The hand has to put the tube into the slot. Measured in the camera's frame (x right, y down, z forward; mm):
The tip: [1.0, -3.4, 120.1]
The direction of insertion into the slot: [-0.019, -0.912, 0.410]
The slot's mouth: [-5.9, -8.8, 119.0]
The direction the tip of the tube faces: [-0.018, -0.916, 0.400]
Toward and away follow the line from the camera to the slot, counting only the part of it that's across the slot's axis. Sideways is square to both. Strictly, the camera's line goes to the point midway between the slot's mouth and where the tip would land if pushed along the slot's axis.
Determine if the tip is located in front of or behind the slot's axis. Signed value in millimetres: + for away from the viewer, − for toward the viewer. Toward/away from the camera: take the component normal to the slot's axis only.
3.1

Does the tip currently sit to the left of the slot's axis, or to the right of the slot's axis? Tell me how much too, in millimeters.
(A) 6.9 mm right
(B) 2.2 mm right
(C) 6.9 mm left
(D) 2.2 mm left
A

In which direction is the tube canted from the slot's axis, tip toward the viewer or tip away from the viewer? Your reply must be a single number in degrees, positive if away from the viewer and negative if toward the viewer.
-1
